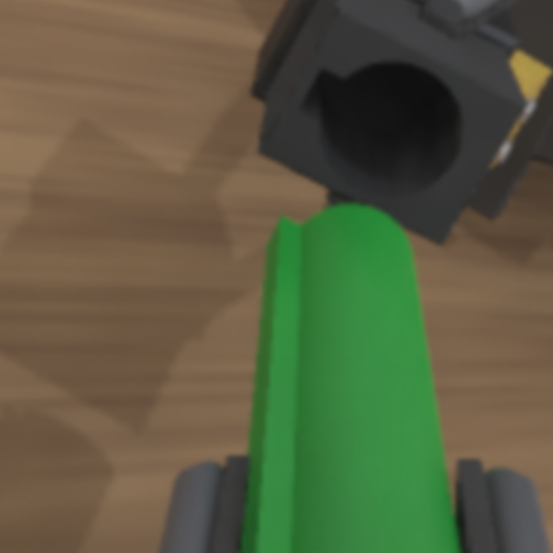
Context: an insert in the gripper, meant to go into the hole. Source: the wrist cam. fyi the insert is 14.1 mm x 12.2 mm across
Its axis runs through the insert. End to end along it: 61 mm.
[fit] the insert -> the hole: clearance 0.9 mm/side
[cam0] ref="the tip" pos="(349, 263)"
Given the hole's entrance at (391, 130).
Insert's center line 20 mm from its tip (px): (354, 363)
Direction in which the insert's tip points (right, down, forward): [0.06, -0.29, 0.95]
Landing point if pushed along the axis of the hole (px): (349, 242)
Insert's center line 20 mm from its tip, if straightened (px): (351, 362)
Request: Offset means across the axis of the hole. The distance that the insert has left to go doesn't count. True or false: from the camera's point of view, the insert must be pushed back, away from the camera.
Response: False
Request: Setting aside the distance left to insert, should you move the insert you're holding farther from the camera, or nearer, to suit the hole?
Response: Nearer
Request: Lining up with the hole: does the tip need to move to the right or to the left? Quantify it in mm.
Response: 4.8 mm right
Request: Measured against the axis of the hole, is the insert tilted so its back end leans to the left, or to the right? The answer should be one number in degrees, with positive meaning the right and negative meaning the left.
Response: 1
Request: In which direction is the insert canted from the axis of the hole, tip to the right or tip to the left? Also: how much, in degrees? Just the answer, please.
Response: 1° left
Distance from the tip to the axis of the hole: 12.4 mm
